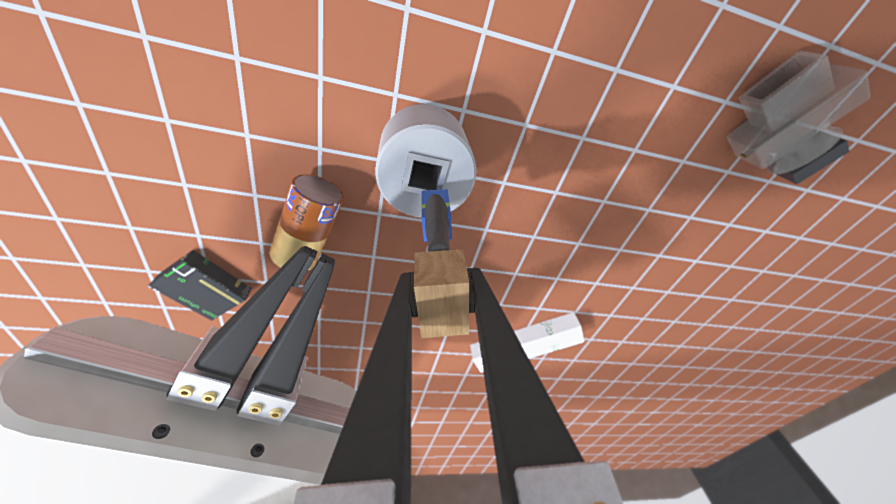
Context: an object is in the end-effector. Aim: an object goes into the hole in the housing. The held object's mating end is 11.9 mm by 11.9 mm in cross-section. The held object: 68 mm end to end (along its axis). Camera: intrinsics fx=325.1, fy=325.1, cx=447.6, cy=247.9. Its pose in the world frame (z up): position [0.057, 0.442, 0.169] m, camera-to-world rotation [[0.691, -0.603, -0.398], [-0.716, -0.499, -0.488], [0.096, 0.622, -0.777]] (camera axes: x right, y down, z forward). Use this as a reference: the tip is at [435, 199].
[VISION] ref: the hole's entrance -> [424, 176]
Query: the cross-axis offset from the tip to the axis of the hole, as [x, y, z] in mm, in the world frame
[5.1, 10.8, 0.0]

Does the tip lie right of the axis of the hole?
yes

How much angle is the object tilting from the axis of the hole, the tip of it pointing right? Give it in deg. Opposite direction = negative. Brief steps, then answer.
Tip at [435, 199]
50 mm back along its center line: [440, 272]
If it were straight, that would be at [444, 271]
The difference has a component of 4.0 px left
At about 2.85 px/mm, that's 4.0 / 2.85 = 1.4 mm
Its rear end leans asin(1.4 / 50) = 2° that way, so its tip points right
Final answer: 2

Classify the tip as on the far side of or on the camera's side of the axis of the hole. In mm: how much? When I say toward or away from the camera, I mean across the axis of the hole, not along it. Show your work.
Tip at [435, 199], hole at [424, 176]
Gap along the axis ≈ 2.0 mm
Pushed straight in, it lands at [434, 197]
Its miss has a component of 22.2 px away from the camera
Scale that way ≈ 1.94 px/mm
Offset = 22.2 / 1.94 = 11.4 mm
Final answer: 11.4 mm to the far side

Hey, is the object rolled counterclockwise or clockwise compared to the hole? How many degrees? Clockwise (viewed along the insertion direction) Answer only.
17 deg counterclockwise

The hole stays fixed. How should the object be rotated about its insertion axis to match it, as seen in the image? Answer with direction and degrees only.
clockwise 17 degrees

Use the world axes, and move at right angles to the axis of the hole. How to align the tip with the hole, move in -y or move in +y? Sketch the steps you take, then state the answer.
Move right ≈ -3.5 mm, along [0.74, -0.67, 0.00]
Move away from the camera ≈ -11.4 mm, along [-0.67, -0.74, 0.00]
y: -3.5 × -0.67 + -11.4 × -0.74 = 10.8 mm
Final answer: +y

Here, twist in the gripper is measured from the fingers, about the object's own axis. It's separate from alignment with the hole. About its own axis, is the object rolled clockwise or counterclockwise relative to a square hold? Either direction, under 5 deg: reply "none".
none

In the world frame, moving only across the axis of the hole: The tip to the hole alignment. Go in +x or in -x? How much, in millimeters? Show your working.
Move right ≈ -3.5 mm, along [0.74, -0.67, 0.00]
Move away from the camera ≈ -11.4 mm, along [-0.67, -0.74, 0.00]
x: -3.5 × 0.74 + -11.4 × -0.67 = 5.0 mm
Final answer: 5.0 mm +x

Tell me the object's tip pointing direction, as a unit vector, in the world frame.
[0.02, -0.02, -1.00]
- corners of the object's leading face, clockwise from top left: [423, 190], [445, 189], [446, 208], [425, 209]
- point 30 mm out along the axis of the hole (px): [428, 211]
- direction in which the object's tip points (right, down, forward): [-0.07, -0.63, 0.78]
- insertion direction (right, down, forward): [-0.10, -0.62, 0.78]
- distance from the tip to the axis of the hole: 12.0 mm
